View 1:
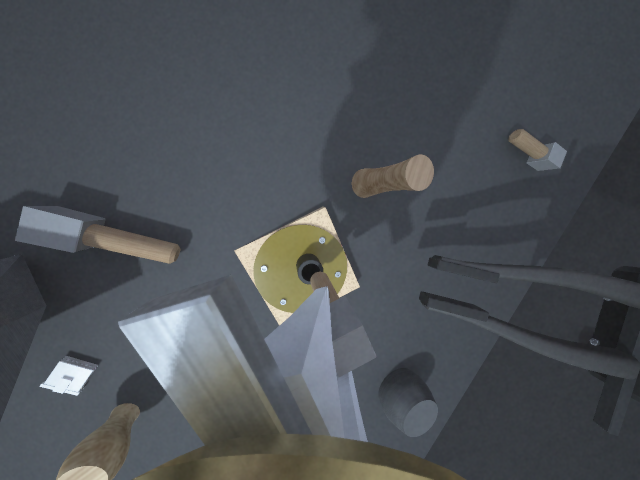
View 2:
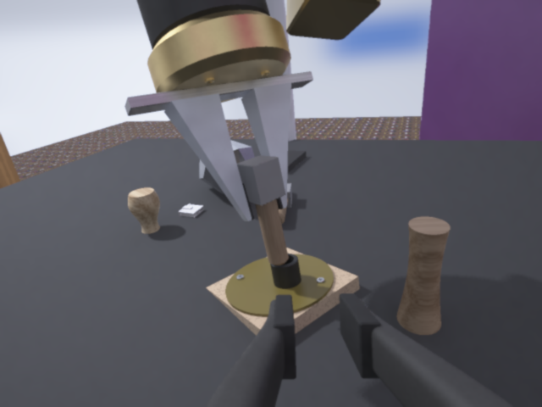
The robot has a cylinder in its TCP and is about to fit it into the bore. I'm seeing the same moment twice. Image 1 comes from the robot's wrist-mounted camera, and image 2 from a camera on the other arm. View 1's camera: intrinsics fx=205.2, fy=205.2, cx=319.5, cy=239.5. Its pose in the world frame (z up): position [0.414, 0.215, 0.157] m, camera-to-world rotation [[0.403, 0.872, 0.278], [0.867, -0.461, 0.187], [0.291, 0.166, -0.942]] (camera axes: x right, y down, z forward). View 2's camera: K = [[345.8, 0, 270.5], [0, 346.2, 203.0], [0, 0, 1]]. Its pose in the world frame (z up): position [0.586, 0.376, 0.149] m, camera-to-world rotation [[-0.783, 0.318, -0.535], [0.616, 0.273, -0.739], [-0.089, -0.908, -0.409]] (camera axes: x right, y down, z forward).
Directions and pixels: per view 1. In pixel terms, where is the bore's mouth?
(310, 272)
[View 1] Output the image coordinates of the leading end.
(318, 279)
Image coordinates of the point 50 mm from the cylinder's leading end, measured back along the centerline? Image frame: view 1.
(339, 326)
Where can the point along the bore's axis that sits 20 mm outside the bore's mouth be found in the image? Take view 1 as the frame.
(315, 284)
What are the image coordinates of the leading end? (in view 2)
(279, 261)
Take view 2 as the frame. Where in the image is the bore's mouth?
(283, 259)
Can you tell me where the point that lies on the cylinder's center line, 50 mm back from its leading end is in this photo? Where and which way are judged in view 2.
(262, 187)
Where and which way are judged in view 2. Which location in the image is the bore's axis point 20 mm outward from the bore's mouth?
(278, 231)
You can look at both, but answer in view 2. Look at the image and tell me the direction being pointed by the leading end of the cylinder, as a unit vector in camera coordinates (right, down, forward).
[0.20, 0.92, 0.33]
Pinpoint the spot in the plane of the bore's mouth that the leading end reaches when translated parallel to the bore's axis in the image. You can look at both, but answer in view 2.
(279, 265)
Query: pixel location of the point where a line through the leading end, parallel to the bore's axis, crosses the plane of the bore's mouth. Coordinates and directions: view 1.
(318, 277)
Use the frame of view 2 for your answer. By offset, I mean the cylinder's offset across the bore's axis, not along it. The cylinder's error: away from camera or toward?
Toward the camera.
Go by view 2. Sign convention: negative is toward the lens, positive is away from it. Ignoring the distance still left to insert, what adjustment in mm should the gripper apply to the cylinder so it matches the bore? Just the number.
6
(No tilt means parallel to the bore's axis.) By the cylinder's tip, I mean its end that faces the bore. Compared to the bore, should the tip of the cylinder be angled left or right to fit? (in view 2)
Left.
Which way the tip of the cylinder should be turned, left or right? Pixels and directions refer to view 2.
It should be turned to the left.
